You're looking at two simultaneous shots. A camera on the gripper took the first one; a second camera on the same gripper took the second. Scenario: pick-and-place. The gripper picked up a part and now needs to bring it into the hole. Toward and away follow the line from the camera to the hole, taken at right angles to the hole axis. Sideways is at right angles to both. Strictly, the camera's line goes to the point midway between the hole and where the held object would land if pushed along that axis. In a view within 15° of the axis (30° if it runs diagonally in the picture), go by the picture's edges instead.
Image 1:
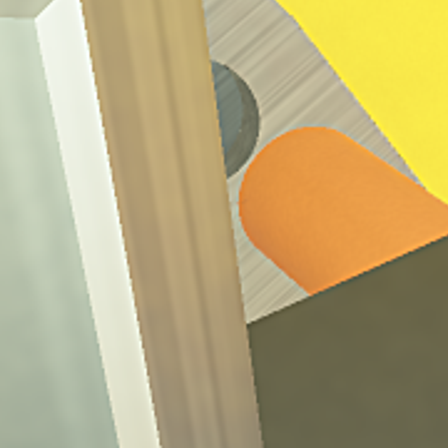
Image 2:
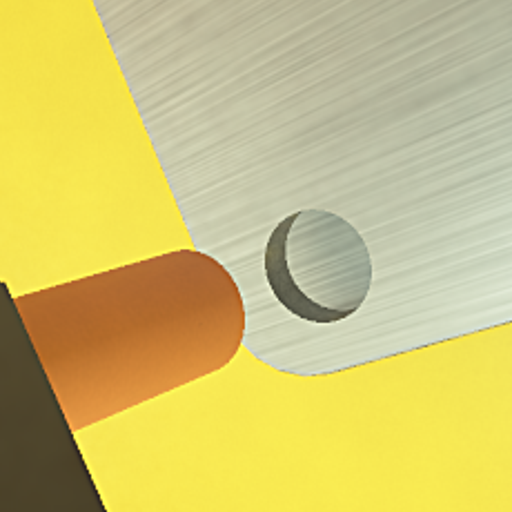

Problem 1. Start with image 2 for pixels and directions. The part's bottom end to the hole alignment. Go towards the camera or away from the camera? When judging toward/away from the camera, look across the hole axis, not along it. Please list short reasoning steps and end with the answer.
Image 2: tip at (190, 312), hole at (316, 267)
Image 1: tip at (308, 196), hole at (195, 124)
Let g be the gap along the axis, d the offset away from image 2's camera, and s the offset downward in image 2
s ≈ -3.1 mm
In image 2 it looks 18.3 mm out along the axis: 0.51 g + 0.86 d + 0.01 s = 18.3
In image 1 it looks -1.6 mm across the axis (down is positive): -1.0 d - 0.04 s = -1.6
Solving: g = 33.0 mm, d = 1.7 mm
So: towards
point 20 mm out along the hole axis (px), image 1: (244, 163)
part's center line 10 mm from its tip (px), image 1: (344, 225)
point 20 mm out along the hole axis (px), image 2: (255, 301)
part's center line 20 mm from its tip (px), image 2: (102, 344)
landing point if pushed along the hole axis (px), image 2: (299, 254)
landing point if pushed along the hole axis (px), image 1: (219, 129)
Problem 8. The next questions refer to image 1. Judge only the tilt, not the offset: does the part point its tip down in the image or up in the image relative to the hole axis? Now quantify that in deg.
4° up
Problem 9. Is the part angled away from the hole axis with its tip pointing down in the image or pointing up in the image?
up
